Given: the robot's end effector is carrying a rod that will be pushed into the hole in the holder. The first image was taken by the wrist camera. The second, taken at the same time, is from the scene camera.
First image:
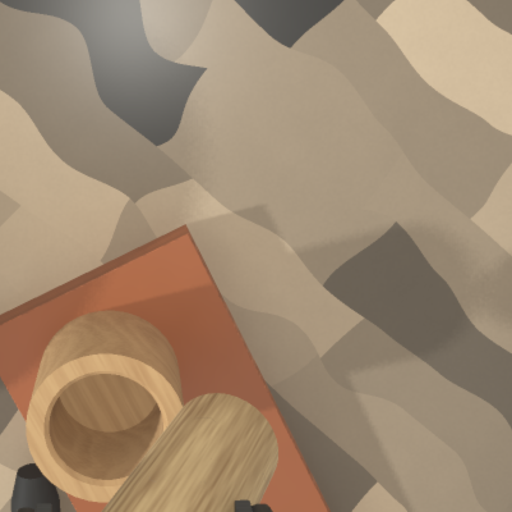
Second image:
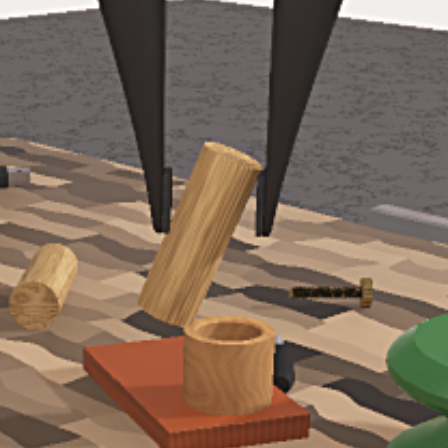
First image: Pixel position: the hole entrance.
(106, 429)
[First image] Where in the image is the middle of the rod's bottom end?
(224, 445)
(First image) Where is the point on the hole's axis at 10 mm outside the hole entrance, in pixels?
(104, 456)
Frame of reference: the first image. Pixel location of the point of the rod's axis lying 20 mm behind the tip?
(188, 503)
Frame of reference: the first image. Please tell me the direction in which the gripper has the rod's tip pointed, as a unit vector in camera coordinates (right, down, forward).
[0.38, -0.21, 0.90]
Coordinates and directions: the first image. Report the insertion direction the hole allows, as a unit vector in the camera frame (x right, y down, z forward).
[0.01, -0.21, 0.98]
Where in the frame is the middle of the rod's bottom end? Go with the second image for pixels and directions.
(164, 311)
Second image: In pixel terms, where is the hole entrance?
(229, 329)
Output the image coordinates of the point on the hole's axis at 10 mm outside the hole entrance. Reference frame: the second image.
(230, 299)
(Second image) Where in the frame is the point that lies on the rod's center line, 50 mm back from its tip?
(227, 168)
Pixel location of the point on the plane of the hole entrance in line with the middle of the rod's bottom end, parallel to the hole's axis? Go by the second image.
(164, 326)
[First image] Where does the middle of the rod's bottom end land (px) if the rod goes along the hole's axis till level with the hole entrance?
(221, 432)
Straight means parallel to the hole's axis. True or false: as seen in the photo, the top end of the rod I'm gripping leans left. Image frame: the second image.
False
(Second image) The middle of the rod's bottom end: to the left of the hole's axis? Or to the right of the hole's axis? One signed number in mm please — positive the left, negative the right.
20.8
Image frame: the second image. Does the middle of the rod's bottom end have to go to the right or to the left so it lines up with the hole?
Right
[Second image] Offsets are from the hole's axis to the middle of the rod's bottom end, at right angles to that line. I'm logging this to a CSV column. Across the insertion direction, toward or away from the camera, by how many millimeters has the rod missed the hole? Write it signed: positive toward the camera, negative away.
-1.8
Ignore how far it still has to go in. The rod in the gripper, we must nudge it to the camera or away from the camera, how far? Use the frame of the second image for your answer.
To the camera, 1.8 mm.
